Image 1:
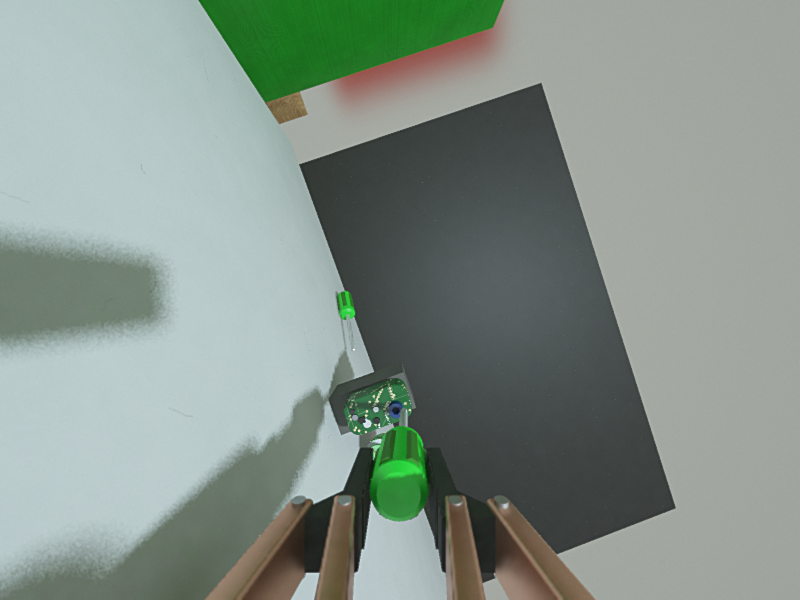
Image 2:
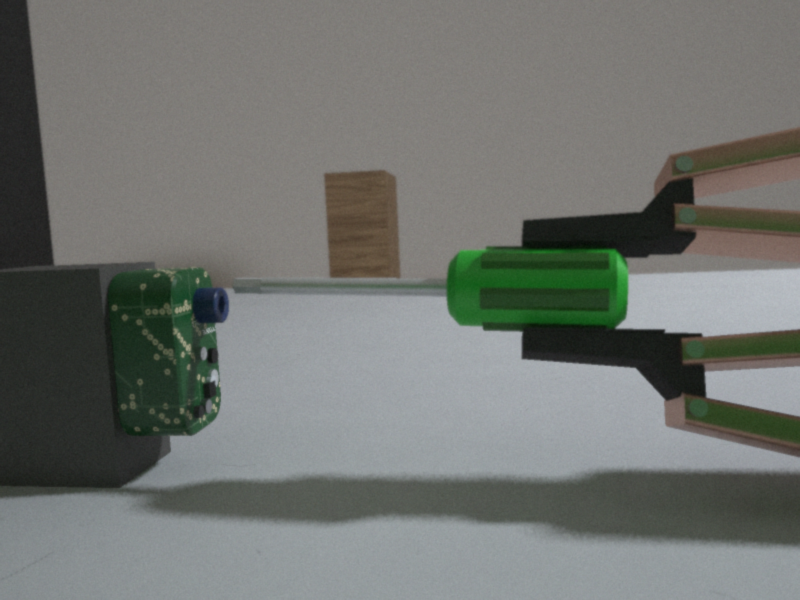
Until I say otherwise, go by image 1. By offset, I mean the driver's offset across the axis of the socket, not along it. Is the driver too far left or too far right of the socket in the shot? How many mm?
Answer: Right, 6.1 mm
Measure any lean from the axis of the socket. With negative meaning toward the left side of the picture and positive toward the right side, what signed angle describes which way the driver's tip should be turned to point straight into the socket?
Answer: -3°
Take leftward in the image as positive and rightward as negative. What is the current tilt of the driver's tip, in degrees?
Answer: -3°
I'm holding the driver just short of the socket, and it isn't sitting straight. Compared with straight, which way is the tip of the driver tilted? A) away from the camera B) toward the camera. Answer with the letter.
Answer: A
